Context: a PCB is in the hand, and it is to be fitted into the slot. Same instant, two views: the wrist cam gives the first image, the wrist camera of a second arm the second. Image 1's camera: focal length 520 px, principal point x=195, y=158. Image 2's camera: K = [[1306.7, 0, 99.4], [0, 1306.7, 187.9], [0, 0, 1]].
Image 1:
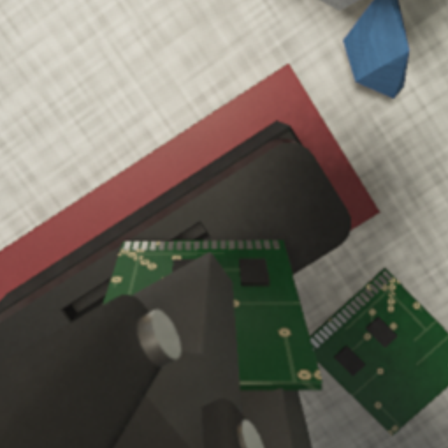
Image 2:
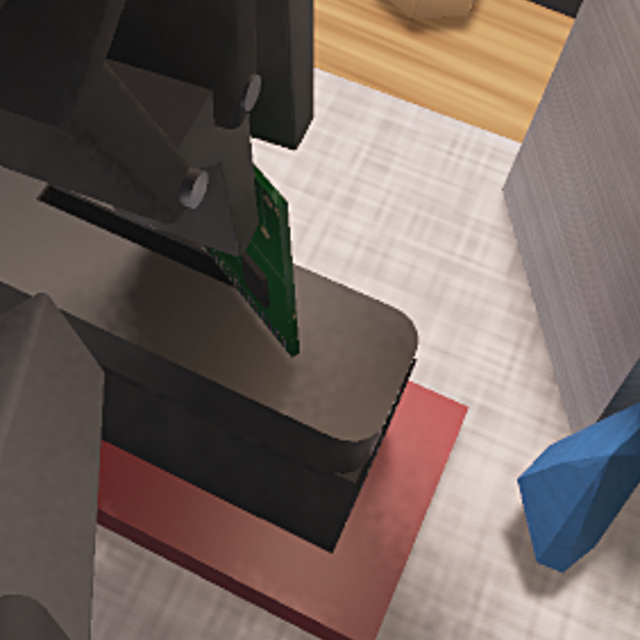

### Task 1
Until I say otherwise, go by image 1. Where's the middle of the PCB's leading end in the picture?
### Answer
x=202, y=243
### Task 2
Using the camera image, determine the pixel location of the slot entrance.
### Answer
x=134, y=273
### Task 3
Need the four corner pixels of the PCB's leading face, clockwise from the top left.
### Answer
x=123, y=241, x=283, y=239, x=283, y=245, x=123, y=247
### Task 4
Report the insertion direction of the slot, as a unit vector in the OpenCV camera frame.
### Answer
[0.00, -0.13, 0.99]
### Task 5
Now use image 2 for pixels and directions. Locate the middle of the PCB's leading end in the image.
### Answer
x=231, y=276
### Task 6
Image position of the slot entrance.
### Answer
x=141, y=234
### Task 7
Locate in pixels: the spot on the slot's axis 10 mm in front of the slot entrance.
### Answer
x=145, y=198
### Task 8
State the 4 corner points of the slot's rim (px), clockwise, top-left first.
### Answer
x=49, y=184, x=248, y=271, x=239, y=288, x=38, y=198
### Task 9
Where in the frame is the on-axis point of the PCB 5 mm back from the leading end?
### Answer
x=229, y=260
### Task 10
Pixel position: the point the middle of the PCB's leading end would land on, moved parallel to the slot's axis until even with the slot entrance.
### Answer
x=230, y=284
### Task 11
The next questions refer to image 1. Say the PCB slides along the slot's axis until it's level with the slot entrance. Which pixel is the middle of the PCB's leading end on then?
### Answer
x=202, y=240
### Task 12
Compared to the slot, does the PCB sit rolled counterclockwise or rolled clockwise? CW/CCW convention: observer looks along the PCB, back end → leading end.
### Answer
clockwise
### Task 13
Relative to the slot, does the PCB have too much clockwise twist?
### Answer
Yes.
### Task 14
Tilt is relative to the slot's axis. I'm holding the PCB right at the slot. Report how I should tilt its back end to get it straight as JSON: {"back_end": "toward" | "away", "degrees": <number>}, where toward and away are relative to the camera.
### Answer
{"back_end": "toward", "degrees": 12}
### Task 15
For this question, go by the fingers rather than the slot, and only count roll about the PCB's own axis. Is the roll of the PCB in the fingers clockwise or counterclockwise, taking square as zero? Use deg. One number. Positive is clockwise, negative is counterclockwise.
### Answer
32
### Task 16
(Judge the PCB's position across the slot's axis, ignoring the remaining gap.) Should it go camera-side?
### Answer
No.
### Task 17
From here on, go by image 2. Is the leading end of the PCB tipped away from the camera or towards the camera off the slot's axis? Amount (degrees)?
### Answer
7° away
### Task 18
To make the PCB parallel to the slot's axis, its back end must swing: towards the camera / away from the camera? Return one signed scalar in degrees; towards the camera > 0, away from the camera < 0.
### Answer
-7
